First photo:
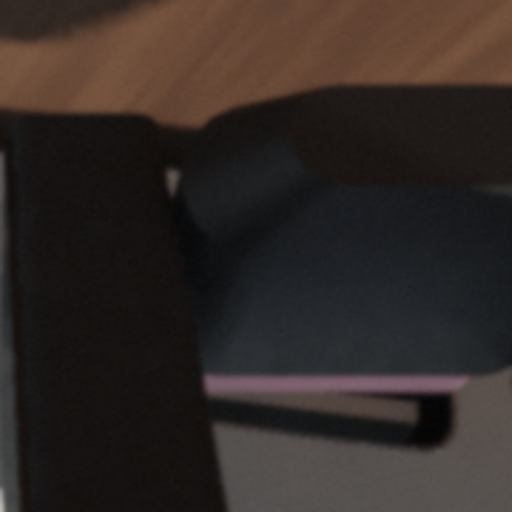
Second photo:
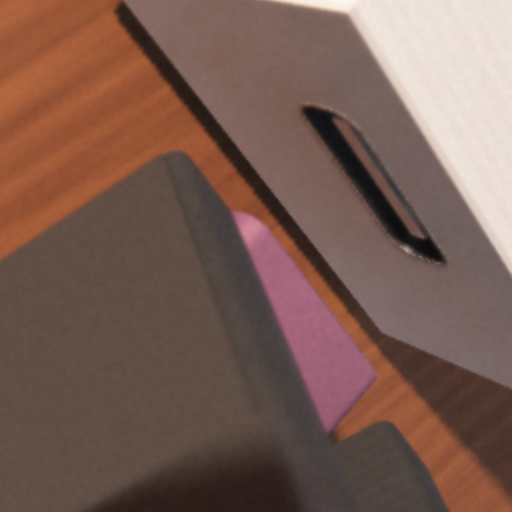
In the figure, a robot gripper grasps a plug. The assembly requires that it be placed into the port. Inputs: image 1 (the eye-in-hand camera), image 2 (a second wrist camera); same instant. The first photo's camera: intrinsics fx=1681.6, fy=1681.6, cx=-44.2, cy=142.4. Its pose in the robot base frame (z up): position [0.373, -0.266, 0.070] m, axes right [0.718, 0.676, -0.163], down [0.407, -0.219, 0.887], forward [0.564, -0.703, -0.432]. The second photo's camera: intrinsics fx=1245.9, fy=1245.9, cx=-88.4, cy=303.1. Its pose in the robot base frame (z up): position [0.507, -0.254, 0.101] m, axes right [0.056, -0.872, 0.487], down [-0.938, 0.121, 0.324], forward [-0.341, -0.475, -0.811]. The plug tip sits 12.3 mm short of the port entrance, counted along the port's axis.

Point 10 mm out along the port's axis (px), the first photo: (312, 353)
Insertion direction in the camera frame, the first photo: [0.10, 0.45, 0.89]
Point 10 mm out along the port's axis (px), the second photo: (311, 271)
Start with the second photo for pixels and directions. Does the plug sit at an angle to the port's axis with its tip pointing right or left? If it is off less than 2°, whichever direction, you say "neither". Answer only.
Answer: Right
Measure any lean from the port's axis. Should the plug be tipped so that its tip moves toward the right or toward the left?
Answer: Its tip should move toward the left.
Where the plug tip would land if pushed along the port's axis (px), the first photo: (298, 407)
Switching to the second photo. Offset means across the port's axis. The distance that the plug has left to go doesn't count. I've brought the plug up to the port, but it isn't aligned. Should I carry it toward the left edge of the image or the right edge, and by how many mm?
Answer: The left edge, 1 mm
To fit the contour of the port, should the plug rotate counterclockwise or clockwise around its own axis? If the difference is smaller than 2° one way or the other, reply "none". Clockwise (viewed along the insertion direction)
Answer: Clockwise
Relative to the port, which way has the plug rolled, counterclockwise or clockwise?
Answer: Counterclockwise
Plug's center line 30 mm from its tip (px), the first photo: (408, 188)
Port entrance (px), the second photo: (375, 187)
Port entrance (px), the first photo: (301, 395)
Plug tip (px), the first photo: (312, 356)
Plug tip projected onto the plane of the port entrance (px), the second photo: (385, 191)
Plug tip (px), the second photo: (305, 296)
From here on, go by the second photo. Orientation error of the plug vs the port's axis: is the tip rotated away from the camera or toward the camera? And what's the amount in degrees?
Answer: Away, 4°
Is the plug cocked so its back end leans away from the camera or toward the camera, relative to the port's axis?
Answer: Toward
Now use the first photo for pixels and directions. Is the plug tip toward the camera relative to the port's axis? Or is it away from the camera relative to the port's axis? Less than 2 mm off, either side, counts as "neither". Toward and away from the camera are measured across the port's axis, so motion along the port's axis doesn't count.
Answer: neither
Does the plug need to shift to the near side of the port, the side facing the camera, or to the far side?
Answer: far
